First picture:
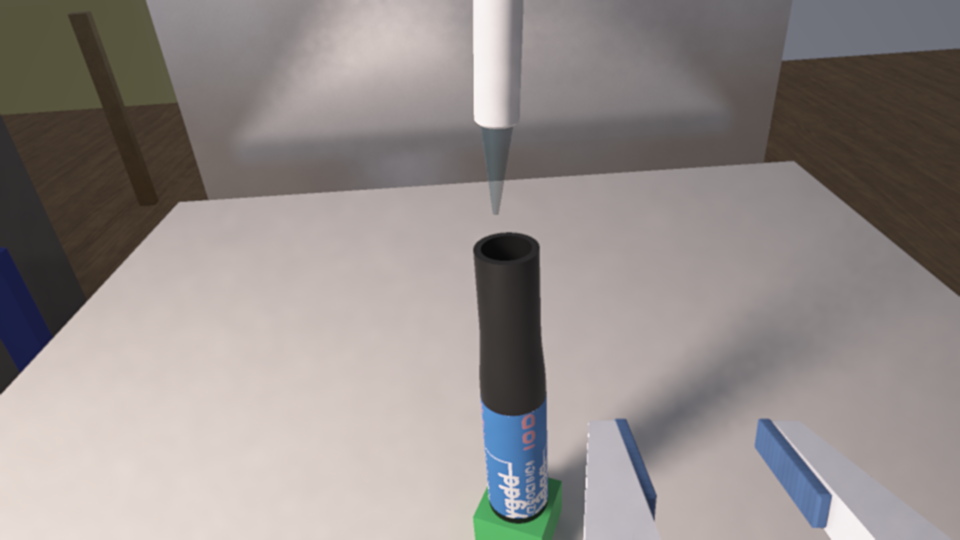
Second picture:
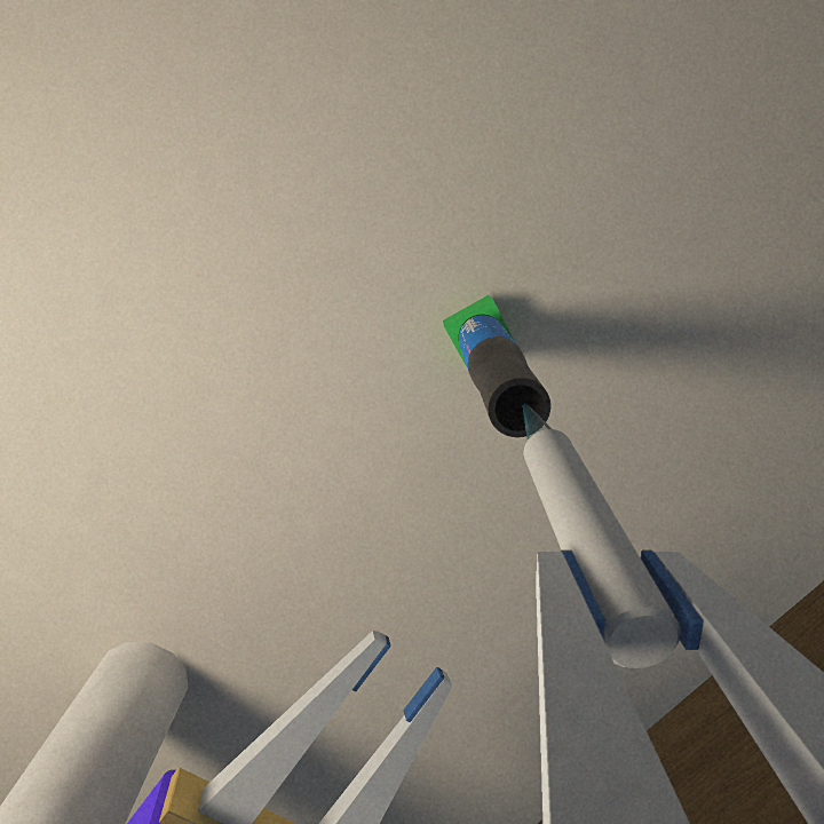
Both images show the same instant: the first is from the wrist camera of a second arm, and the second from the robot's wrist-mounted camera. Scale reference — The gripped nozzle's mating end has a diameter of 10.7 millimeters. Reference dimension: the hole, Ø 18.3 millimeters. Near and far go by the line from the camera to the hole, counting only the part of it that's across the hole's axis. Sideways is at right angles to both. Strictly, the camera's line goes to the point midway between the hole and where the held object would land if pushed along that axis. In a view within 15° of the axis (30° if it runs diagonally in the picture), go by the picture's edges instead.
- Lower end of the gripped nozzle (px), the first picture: (495, 213)
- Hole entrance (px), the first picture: (506, 247)
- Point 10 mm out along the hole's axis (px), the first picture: (505, 222)
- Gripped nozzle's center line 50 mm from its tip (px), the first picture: (497, 68)
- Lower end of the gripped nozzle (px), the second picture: (525, 406)
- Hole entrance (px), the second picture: (519, 408)
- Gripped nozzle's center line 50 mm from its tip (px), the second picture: (560, 477)
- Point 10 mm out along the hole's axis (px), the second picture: (524, 417)
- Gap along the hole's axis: 12 mm
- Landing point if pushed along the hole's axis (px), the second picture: (519, 396)
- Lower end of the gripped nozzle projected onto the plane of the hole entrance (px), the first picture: (497, 243)
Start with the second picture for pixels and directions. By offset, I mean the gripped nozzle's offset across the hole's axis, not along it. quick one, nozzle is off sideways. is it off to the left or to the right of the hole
to the right
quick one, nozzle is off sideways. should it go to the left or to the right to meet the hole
to the left
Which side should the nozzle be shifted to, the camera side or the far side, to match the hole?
The far side, 4 mm.
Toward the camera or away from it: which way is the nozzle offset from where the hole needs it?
Toward
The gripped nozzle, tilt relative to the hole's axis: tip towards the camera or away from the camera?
Towards
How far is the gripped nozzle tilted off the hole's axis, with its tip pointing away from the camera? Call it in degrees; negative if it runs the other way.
-4
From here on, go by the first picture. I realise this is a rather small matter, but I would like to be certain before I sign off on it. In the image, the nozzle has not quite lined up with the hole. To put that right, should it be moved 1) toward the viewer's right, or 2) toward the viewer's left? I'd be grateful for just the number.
1
